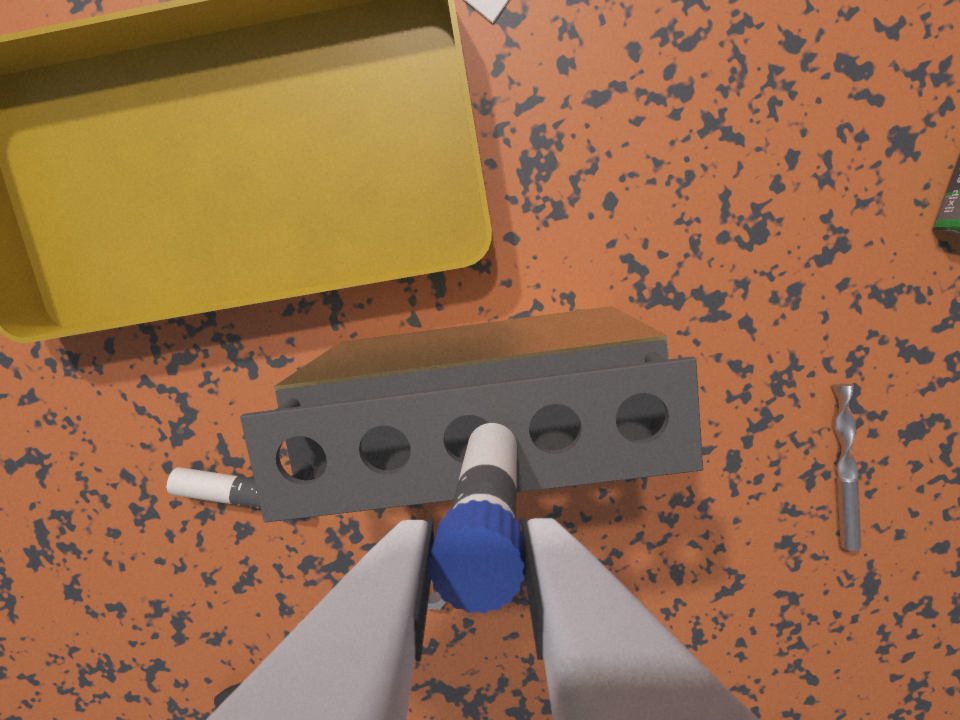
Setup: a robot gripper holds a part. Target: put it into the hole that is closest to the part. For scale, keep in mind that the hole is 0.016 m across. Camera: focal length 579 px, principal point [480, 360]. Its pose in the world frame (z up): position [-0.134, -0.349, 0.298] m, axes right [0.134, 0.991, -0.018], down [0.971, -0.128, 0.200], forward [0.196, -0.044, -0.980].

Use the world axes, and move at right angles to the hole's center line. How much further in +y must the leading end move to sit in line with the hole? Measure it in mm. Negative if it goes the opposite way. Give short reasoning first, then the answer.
Move right ≈ -7.1 mm, along [0.18, 0.98, 0.00]
Move away from the camera ≈ -0.9 mm, along [0.98, -0.18, 0.00]
y: -7.1 × 0.98 + -0.9 × -0.18 = -6.8 mm
=> -6.8
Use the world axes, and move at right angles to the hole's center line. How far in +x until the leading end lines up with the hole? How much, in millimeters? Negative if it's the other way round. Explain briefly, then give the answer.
Move right ≈ -7.1 mm, along [0.18, 0.98, 0.00]
Move away from the camera ≈ -0.9 mm, along [0.98, -0.18, 0.00]
x: -7.1 × 0.18 + -0.9 × 0.98 = -2.2 mm
=> -2.2
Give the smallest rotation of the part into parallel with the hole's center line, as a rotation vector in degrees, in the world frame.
[-3, 0, 0]
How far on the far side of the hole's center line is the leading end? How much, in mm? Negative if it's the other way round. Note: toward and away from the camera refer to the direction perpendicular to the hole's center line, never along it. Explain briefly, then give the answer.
Leading end at [492, 445], hole at [469, 439]
Gap along the axis ≈ 1.4 mm
Pushed straight in, it lands at [492, 443]
Its miss has a component of 2.7 px away from the camera
Scale that way ≈ 3.1 px/mm
Offset = 2.7 / 3.1 = 0.9 mm
=> 0.9
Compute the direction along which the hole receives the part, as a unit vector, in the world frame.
[0.00, 0.00, -1.00]
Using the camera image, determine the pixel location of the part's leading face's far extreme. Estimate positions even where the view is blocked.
[491, 465]
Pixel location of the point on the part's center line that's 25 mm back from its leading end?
[488, 478]
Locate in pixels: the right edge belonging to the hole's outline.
[495, 441]
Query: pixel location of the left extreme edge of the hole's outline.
[443, 438]
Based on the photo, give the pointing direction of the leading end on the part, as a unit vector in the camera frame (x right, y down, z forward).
[0.07, -0.21, 0.98]
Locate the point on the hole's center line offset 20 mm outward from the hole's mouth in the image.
[466, 464]
